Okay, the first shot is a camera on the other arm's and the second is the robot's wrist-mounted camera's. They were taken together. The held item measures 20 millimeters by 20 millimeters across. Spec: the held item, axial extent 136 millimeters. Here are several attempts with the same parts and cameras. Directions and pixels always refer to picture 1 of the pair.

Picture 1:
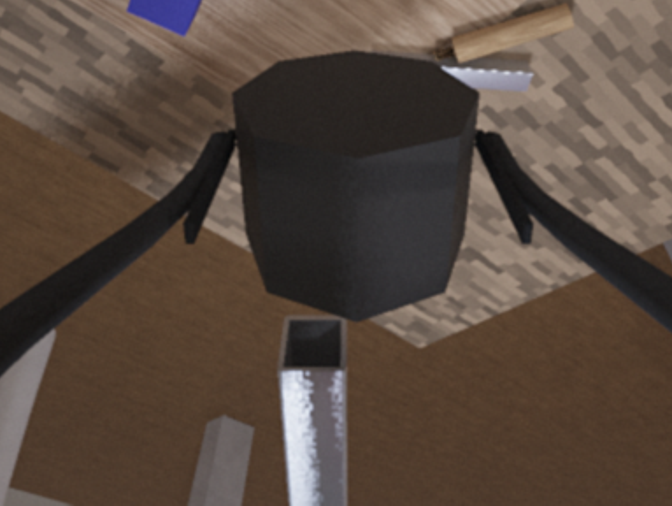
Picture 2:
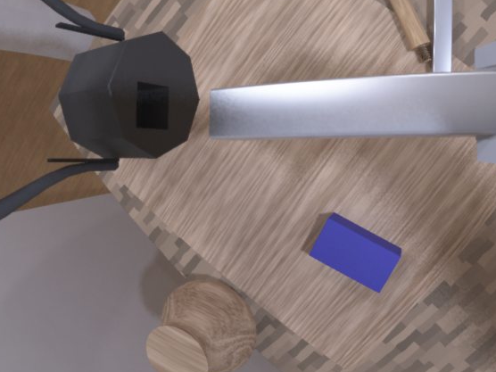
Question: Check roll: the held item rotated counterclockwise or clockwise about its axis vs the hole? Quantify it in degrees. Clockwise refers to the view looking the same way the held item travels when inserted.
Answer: 0°
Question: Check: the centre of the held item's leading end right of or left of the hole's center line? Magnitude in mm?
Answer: left, 6 mm
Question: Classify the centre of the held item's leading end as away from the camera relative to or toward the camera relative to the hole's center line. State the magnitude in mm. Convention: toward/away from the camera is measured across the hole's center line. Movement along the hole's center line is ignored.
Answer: away, 3 mm
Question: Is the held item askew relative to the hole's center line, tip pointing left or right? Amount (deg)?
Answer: 0°
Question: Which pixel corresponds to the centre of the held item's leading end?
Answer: (313, 342)

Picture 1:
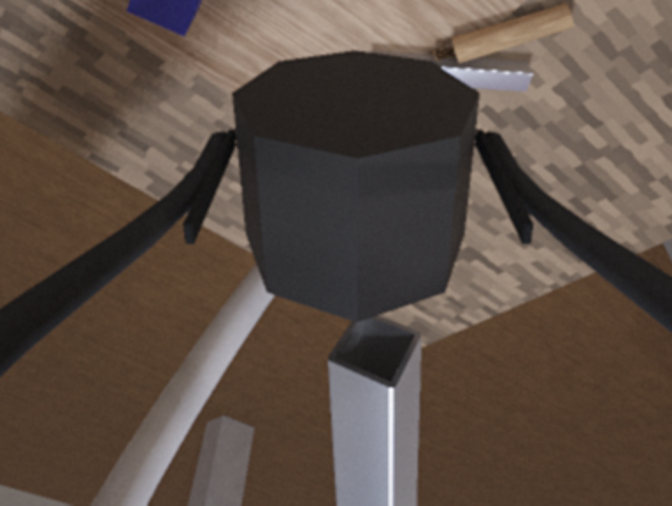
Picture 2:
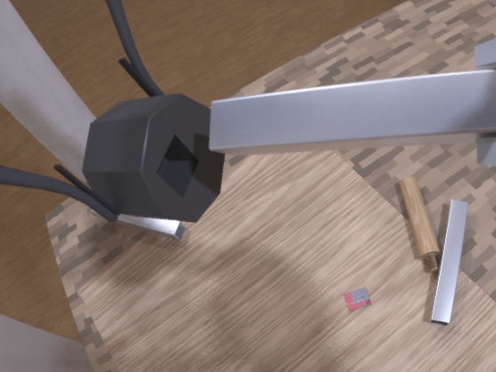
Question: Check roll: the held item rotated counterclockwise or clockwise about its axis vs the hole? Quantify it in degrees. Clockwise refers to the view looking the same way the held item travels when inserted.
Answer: counterclockwise, 28°
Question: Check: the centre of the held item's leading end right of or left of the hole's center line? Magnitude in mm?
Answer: right, 12 mm
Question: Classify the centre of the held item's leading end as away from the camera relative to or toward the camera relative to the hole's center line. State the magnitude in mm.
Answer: toward, 9 mm
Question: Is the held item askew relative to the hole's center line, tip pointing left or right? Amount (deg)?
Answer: left, 2°
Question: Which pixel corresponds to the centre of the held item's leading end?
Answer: (375, 345)

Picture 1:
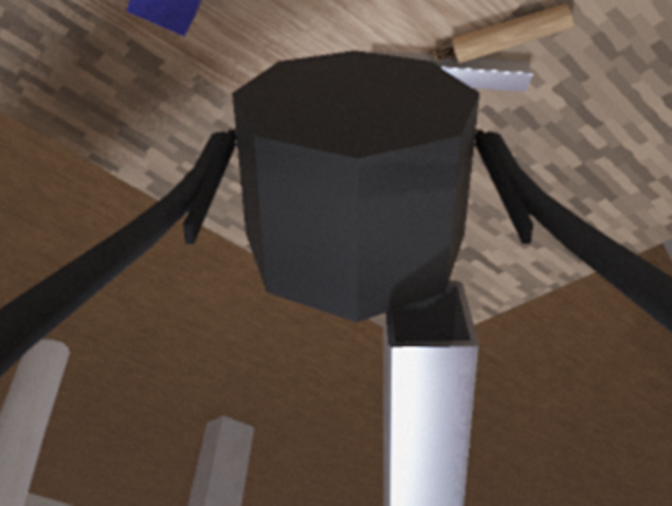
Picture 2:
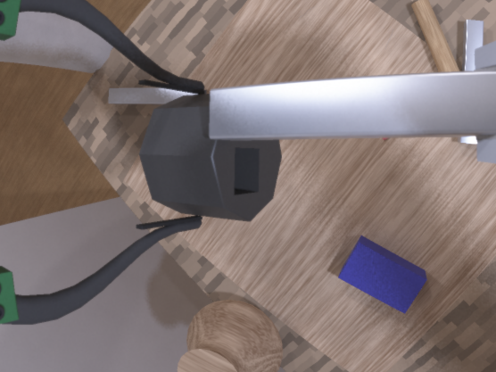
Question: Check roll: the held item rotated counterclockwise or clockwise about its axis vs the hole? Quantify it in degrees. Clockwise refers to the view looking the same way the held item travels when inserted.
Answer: 0°
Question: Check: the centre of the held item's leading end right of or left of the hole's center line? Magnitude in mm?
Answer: right, 25 mm
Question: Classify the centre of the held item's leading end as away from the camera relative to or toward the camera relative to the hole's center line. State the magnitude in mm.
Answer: toward, 20 mm
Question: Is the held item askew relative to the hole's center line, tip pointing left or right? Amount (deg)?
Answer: left, 2°
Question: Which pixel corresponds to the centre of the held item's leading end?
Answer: (427, 312)

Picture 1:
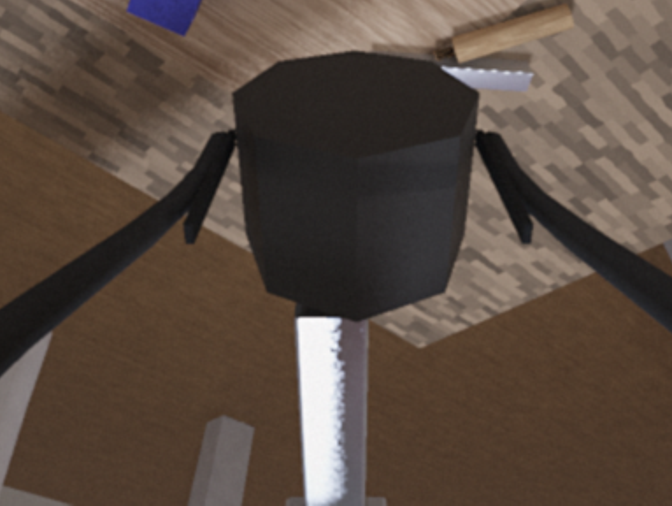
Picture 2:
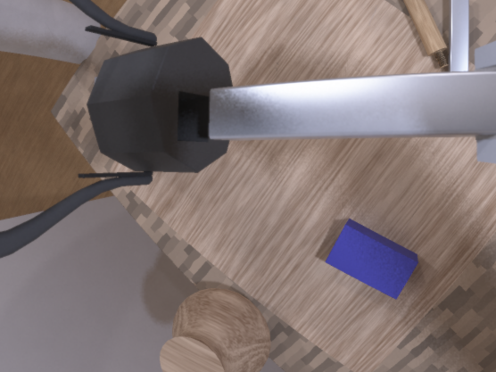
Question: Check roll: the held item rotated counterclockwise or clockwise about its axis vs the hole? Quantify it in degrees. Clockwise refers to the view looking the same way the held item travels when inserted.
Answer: 0°
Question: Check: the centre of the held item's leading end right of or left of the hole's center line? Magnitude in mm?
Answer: 0 mm
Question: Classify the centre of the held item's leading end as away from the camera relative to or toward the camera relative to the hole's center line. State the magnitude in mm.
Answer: 0 mm
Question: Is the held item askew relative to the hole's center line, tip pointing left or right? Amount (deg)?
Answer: 0°
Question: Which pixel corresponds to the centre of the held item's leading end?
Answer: (332, 290)
